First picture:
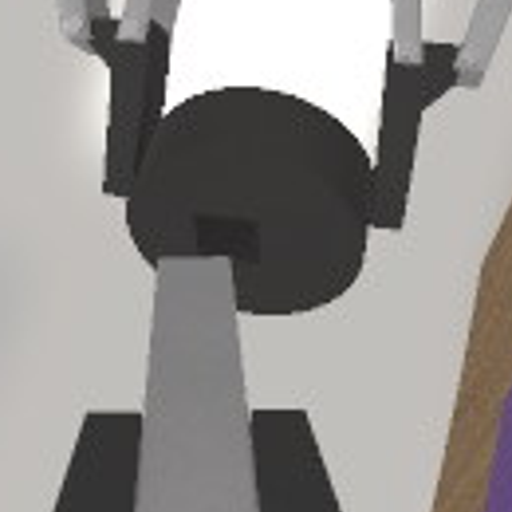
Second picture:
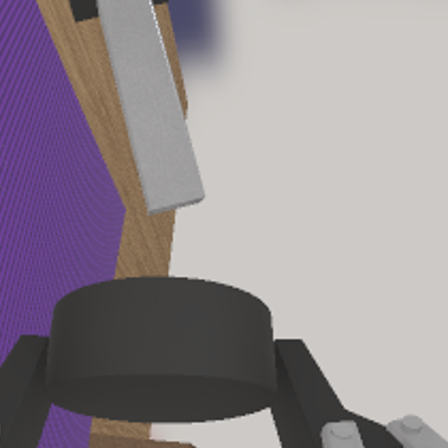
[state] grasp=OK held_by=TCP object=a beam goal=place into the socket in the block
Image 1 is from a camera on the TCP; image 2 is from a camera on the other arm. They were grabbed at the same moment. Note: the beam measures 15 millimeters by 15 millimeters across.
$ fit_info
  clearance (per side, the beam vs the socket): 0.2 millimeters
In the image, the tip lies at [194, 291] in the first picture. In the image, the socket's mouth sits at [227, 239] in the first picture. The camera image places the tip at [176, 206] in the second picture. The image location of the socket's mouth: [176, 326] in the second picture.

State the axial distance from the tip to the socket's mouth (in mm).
28.4
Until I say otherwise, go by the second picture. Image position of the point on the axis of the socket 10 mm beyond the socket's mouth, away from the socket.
[176, 292]
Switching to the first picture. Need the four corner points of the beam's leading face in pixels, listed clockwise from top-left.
[157, 257], [230, 256], [230, 323], [158, 324]
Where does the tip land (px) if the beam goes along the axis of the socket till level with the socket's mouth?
[224, 194]
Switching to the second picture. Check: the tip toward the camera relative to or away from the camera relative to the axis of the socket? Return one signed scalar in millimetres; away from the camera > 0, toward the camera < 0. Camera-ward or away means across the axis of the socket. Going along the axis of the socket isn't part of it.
-15.2
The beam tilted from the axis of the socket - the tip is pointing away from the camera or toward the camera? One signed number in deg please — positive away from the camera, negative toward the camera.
30
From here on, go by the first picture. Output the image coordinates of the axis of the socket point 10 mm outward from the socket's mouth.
[217, 271]
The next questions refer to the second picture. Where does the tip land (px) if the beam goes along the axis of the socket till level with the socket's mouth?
[176, 303]
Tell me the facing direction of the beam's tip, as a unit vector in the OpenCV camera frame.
[0.25, 0.97, -0.07]
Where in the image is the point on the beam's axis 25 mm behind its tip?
[153, 119]
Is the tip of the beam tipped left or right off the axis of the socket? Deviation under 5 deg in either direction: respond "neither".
right
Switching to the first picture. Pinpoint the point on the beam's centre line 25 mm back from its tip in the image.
[194, 343]
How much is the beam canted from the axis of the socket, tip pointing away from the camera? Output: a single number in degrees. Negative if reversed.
32
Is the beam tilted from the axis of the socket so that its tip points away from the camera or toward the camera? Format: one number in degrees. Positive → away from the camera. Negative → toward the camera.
32
